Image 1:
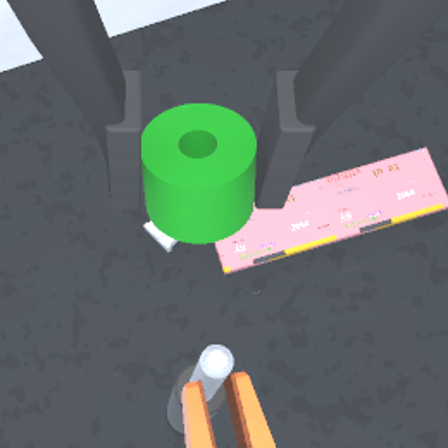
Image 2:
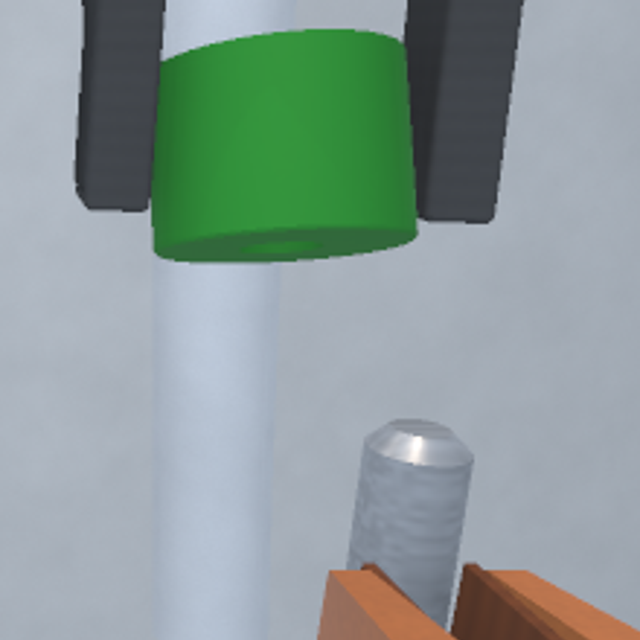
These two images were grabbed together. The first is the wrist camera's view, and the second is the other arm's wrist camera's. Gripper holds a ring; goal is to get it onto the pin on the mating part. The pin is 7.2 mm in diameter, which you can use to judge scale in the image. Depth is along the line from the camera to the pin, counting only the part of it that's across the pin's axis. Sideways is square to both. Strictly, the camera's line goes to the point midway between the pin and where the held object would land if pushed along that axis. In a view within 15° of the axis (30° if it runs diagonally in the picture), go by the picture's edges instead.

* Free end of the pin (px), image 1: (217, 360)
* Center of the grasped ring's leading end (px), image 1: (199, 200)
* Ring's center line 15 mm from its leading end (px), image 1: (198, 155)
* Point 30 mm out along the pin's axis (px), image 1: (232, 334)
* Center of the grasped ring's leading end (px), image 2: (280, 247)
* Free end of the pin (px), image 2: (421, 428)
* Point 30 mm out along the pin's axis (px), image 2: (484, 10)
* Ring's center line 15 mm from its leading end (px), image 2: (272, 99)
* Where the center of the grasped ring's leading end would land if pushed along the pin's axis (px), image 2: (273, 308)
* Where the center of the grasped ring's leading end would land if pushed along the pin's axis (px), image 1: (197, 209)
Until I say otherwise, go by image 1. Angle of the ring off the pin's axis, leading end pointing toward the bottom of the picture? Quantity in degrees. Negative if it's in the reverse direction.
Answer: 20.3
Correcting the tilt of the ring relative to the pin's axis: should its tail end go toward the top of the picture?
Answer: No
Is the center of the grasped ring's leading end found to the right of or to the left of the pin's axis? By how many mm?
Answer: Left, 3.3 mm
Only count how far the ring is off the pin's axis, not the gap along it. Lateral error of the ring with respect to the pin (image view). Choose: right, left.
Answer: Left
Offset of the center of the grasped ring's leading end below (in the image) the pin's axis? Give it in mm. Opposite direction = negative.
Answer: -33.7
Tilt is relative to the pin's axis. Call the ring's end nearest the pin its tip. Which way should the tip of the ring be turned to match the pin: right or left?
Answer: Left
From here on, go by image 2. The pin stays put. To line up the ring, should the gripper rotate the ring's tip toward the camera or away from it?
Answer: Rotate the tip 18.5° away from the camera.
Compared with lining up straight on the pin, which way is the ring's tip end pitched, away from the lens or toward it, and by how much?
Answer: Toward the lens, 18.5°
